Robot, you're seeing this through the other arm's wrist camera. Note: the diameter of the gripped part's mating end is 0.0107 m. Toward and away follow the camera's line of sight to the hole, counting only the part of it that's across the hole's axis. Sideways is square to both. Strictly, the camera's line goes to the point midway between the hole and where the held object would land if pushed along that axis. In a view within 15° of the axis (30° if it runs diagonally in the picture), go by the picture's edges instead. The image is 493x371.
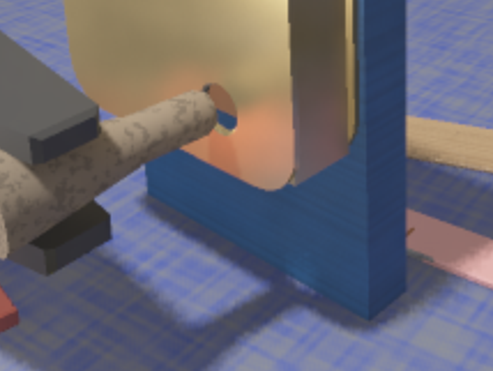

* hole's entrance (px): (218, 109)
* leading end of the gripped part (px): (207, 109)
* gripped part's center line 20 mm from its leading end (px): (127, 143)
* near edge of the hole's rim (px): (232, 102)
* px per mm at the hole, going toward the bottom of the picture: 4.4
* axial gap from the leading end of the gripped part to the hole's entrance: 3.6 mm
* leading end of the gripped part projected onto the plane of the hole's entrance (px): (219, 103)
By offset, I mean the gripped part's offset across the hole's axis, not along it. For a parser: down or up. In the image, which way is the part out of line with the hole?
up
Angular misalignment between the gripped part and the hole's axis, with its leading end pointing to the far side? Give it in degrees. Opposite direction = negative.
-7.7
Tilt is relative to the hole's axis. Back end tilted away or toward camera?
away
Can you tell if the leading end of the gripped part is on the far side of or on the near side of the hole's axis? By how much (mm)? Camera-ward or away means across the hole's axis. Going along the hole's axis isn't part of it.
1.0 mm to the near side
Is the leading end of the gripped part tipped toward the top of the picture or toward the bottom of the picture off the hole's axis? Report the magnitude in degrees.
2.1 degrees down
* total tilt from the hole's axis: 8.0 degrees
